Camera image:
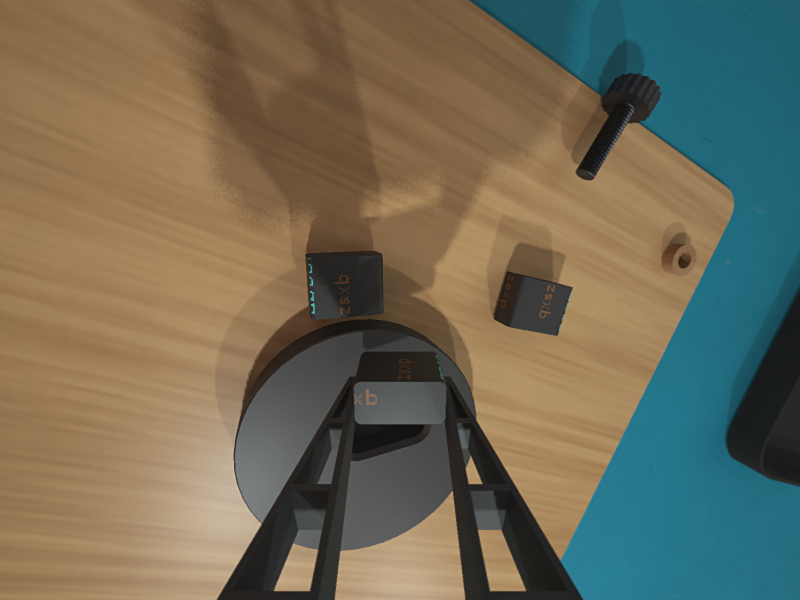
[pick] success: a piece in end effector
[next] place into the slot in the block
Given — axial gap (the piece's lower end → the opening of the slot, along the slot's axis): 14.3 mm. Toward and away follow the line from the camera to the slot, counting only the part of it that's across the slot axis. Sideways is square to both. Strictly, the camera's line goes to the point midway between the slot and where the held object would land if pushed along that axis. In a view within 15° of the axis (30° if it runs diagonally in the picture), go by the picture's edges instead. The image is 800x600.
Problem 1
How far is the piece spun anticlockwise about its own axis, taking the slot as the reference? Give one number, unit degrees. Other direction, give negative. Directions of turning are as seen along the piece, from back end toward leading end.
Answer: -7
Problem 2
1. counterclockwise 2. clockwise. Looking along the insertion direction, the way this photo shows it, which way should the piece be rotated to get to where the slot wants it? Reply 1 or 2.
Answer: 1
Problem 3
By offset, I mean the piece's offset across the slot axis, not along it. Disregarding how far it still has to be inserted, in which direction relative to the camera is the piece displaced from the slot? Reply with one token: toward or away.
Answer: toward
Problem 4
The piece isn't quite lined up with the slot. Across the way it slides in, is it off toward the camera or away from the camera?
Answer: toward
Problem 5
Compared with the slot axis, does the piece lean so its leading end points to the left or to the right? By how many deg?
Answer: 15° right
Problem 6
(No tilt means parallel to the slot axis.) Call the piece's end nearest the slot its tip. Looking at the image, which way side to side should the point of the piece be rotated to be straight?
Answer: Left
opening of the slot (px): (385, 424)
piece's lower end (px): (399, 370)
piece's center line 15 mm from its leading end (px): (399, 391)
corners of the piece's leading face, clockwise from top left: (360, 351), (439, 351), (438, 388), (361, 388)
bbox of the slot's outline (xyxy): [340, 393, 426, 456]
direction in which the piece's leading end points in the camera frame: [0.00, -0.25, 0.97]
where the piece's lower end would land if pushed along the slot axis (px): (389, 355)
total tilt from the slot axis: 16°
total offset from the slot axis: 28.8 mm
